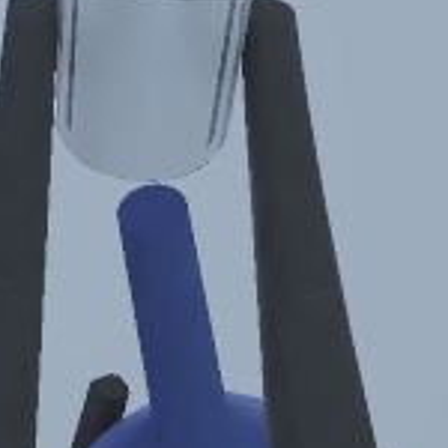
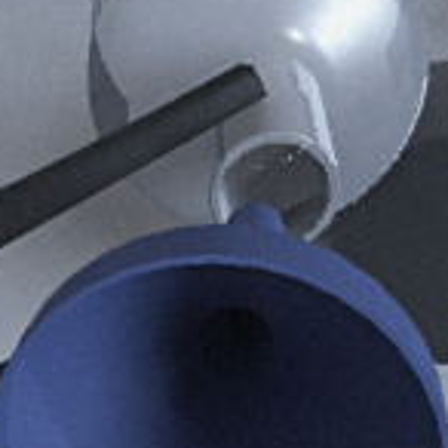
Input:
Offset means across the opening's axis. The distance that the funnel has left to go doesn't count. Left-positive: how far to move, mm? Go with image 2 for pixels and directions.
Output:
-4 mm
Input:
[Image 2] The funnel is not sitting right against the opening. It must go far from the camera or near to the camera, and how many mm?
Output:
Far from the camera, by 1 mm.
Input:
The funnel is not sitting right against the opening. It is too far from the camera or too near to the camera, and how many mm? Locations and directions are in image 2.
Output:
Too near to the camera, by 1 mm.
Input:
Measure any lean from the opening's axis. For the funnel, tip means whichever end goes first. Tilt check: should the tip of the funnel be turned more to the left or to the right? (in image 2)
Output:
left
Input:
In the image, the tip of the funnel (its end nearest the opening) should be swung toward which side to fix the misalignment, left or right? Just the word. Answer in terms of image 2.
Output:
left
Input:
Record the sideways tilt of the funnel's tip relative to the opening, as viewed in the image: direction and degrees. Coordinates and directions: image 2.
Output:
Right, 5°
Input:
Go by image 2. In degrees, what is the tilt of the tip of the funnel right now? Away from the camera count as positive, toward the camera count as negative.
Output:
+11°
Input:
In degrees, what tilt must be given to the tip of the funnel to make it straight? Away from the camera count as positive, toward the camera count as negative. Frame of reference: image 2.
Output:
-11°
